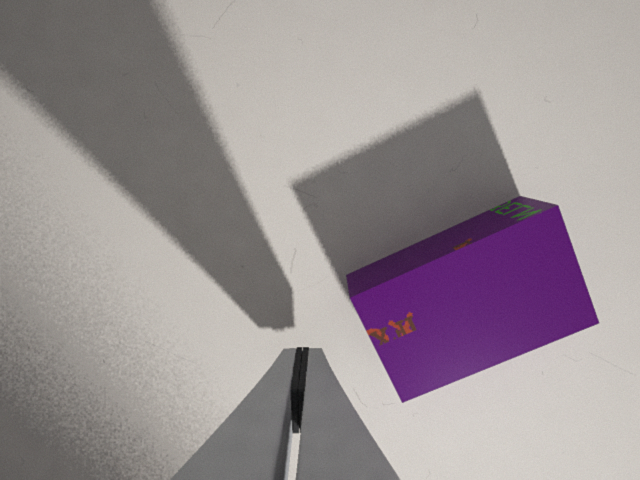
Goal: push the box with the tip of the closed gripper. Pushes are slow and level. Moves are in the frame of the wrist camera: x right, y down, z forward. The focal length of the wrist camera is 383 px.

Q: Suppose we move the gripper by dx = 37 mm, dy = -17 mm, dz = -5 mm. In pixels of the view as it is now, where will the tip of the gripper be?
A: (407, 320)

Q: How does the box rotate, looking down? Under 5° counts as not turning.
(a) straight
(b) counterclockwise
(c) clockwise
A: a
